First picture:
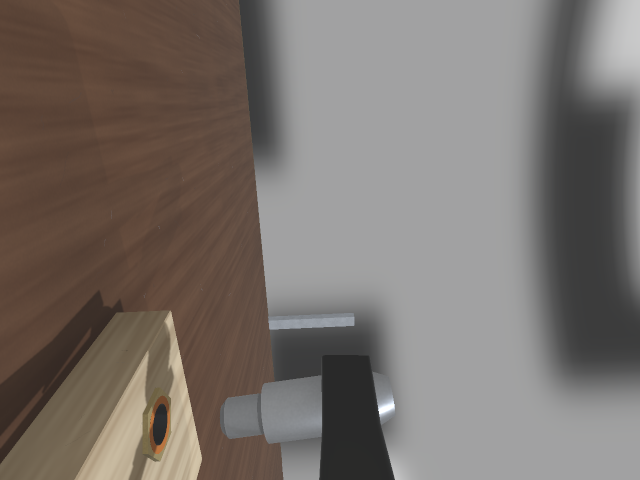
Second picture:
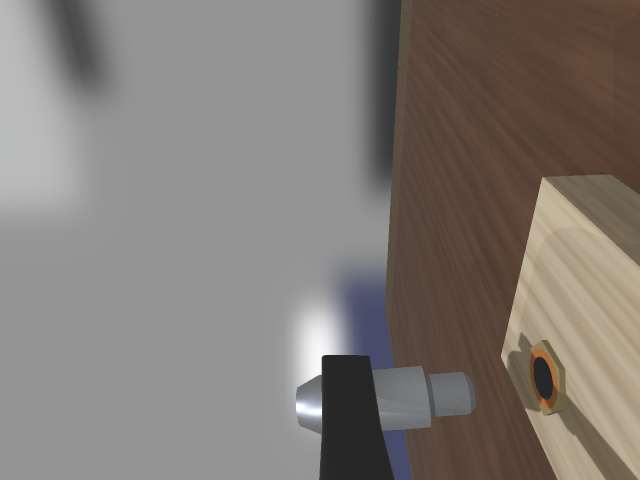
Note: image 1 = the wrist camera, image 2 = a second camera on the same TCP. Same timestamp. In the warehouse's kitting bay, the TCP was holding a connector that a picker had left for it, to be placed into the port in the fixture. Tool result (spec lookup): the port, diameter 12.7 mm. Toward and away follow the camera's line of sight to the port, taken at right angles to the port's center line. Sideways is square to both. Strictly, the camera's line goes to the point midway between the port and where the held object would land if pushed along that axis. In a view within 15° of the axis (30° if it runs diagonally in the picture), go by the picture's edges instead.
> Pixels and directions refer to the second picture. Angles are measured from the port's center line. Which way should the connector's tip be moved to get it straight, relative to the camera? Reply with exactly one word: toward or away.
away
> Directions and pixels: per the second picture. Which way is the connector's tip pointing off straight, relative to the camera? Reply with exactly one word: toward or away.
toward
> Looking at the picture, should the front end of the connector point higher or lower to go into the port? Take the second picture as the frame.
lower
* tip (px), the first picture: x=223, y=418
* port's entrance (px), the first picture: x=160, y=424
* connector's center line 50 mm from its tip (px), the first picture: x=380, y=397
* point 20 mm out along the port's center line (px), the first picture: x=221, y=421
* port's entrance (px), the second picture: x=542, y=377
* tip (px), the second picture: x=471, y=392
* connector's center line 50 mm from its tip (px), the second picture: x=310, y=405
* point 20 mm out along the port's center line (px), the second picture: x=476, y=379
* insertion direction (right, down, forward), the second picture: [1.00, -0.04, -0.03]
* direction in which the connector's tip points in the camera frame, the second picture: [0.99, -0.12, -0.10]
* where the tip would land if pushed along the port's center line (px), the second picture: x=543, y=390
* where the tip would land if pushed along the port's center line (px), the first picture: x=156, y=421
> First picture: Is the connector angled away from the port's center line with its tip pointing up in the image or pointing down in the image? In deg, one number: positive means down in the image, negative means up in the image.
5
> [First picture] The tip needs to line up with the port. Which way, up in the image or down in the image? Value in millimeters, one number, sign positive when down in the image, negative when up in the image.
1
